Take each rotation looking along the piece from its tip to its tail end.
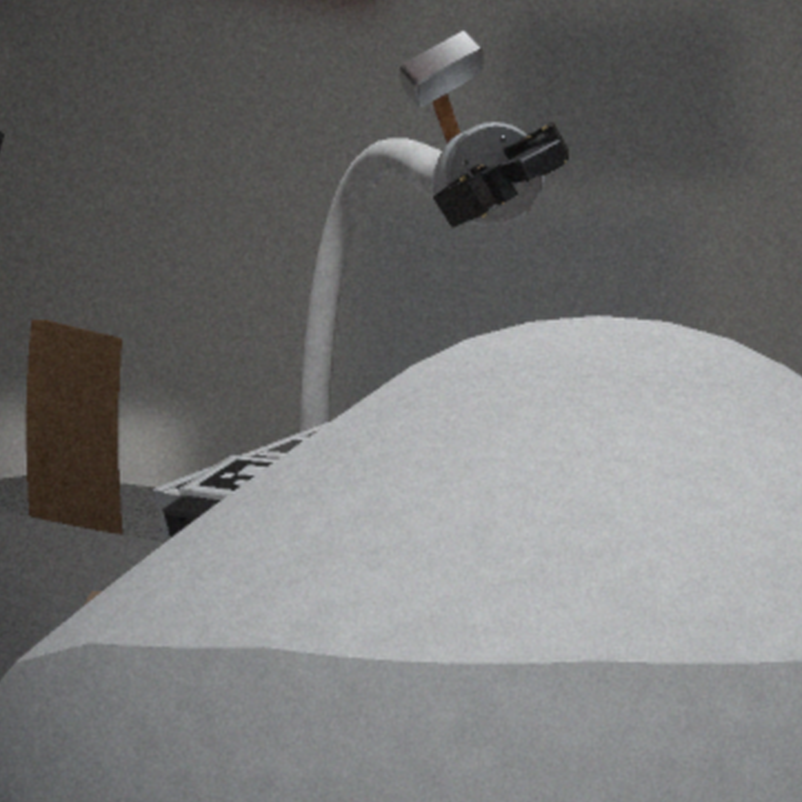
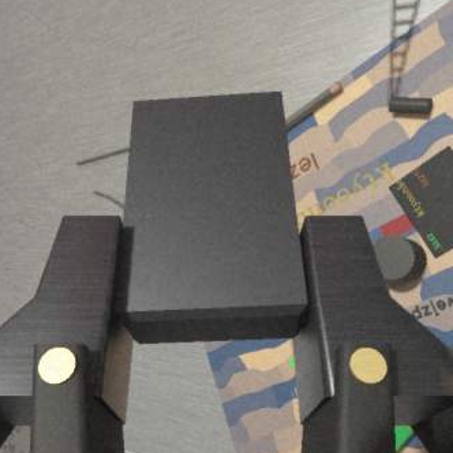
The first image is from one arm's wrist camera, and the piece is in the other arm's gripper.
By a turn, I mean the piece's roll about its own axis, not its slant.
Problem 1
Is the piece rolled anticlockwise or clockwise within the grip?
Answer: Clockwise
